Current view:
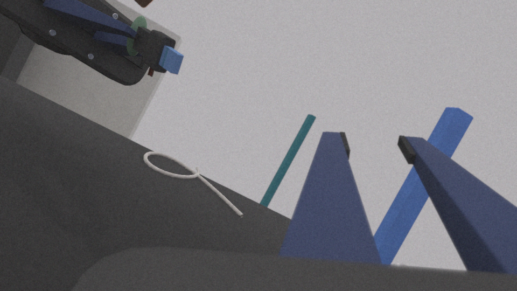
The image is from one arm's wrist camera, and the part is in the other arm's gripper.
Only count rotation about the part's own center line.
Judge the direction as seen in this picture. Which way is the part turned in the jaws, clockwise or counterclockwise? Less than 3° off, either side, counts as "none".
Counterclockwise
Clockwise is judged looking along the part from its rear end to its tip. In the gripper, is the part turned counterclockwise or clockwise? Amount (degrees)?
Clockwise, 20°
